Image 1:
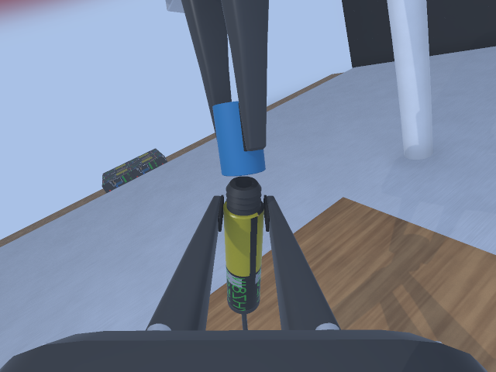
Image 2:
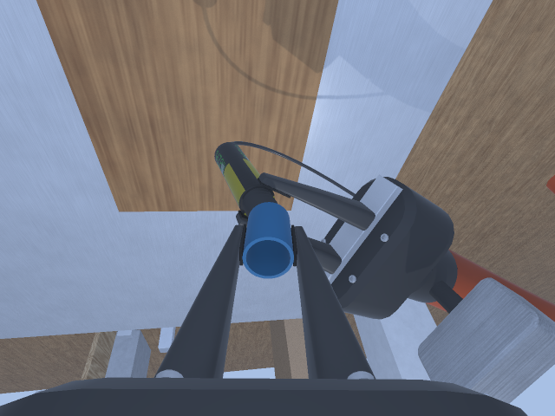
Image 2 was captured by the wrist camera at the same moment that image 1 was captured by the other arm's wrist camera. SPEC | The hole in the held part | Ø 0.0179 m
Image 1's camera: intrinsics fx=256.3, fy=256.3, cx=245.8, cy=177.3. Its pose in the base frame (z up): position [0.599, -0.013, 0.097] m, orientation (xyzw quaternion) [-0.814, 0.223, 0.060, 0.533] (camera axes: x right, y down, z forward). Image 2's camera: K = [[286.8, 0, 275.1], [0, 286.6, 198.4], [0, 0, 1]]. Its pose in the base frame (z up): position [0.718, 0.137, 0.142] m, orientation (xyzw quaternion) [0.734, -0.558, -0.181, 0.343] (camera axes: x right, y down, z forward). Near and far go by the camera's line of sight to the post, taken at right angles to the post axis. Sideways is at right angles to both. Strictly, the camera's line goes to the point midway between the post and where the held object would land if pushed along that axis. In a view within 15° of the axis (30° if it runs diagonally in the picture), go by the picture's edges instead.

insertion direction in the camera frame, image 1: [-0.01, 0.87, 0.49]
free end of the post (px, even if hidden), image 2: (265, 214)
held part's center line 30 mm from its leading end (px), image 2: (268, 257)
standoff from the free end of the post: 6 mm
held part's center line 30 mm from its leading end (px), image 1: (235, 106)
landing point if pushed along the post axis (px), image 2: (265, 214)
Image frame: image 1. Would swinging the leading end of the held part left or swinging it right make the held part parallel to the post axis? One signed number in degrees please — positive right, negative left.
-7
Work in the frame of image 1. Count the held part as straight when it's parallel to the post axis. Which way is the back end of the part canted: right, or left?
It's canted left.
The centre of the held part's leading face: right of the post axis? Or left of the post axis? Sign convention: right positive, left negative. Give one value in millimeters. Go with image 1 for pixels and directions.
0
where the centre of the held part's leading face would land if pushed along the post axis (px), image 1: (243, 182)
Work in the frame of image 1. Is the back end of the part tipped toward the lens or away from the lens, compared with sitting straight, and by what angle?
Away from the lens, 19°
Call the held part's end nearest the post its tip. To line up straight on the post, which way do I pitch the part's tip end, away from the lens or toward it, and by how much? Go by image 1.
Away from the lens, 19°
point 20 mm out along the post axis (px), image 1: (243, 144)
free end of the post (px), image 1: (243, 183)
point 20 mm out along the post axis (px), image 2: (279, 236)
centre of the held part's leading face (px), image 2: (268, 220)
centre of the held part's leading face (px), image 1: (243, 171)
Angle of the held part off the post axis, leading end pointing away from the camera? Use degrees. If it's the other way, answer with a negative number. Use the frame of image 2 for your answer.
13
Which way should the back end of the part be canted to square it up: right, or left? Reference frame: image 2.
It should be canted right.
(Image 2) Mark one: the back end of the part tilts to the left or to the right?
left
